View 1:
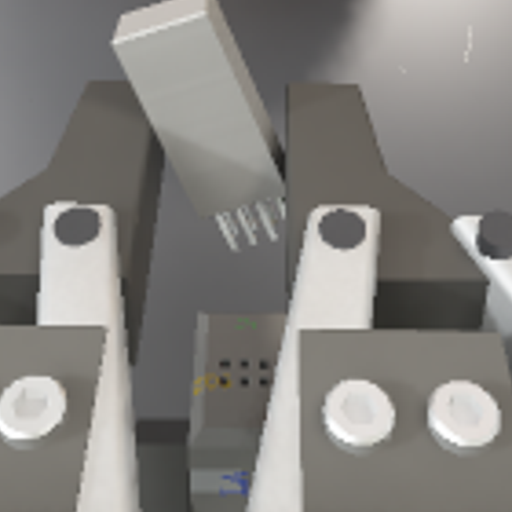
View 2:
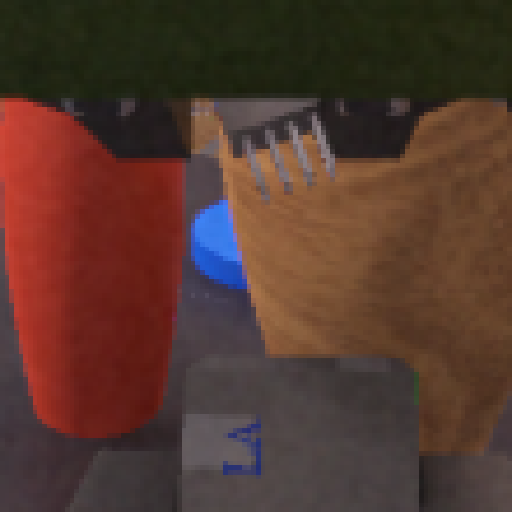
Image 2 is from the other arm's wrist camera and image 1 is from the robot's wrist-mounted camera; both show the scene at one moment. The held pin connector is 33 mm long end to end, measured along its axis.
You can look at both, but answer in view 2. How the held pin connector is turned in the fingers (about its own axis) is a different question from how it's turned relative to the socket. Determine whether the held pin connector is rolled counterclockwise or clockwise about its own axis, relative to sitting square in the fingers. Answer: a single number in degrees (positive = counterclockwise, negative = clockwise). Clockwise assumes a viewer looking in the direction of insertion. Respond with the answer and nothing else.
-1
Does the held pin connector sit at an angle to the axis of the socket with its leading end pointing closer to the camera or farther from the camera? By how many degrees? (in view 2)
closer, 6°
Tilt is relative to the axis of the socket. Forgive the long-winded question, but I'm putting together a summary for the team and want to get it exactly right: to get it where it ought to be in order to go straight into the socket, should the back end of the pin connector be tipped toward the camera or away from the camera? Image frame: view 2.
Toward
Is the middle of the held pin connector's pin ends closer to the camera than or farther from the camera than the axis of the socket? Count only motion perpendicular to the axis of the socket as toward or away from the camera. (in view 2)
farther
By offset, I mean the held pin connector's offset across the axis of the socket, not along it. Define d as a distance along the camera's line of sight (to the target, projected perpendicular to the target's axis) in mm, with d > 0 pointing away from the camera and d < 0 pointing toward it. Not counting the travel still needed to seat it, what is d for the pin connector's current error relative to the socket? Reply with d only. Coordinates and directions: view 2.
3.8
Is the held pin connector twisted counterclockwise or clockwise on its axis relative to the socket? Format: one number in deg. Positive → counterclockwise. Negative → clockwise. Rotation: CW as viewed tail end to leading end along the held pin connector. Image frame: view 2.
-1
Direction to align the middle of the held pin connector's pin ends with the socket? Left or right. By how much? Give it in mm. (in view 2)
left, 1.5 mm
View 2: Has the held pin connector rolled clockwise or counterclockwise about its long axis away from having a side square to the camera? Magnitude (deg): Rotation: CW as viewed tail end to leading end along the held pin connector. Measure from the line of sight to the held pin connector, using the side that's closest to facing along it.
Unclear from this view: somewhere between 16° clockwise and 12° counterclockwise. A closer look or another angle would help.
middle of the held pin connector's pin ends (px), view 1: [264, 232]
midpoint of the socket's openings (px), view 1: [254, 372]
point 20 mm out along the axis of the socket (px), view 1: [254, 262]
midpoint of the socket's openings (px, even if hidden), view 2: [280, 371]
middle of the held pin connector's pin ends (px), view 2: [299, 184]
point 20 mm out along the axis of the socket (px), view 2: [285, 180]
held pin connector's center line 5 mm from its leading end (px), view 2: [284, 144]
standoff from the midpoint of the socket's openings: 21.0 mm
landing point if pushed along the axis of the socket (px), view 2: [295, 379]
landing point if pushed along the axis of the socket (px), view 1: [264, 346]
